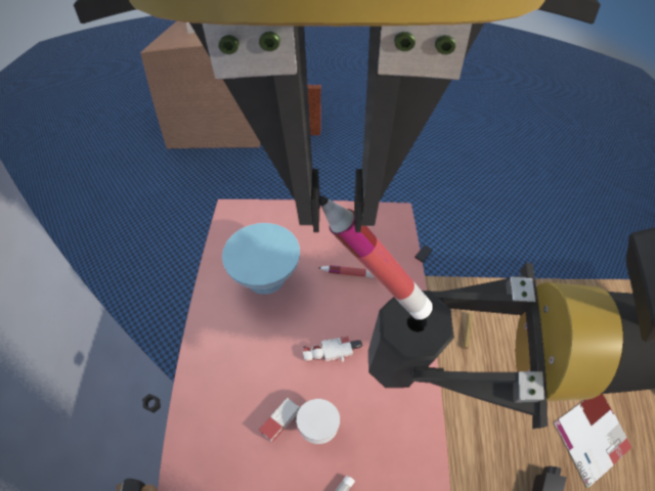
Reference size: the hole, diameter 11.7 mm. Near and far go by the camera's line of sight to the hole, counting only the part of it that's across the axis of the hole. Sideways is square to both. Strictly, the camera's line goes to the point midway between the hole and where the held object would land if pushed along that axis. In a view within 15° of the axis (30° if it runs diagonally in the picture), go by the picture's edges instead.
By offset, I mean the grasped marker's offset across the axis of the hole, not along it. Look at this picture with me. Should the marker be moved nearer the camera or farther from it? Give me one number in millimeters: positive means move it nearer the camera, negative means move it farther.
-4.3 mm
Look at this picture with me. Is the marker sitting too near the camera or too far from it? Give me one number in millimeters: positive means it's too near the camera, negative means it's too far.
+4.3 mm
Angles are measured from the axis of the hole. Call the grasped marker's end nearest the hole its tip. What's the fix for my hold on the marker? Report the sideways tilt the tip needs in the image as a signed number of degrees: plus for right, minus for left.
-32°
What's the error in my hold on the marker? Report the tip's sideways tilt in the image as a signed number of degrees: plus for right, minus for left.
32°
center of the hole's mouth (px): [416, 322]
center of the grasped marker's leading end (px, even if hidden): [422, 309]
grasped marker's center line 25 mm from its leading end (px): [400, 285]
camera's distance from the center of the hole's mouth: 21.1 cm
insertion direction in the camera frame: [0.02, 0.54, 0.84]
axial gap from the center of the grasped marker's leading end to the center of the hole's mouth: 26.2 mm
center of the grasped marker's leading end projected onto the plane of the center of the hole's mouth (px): [412, 328]
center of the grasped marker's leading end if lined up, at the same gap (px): [427, 303]
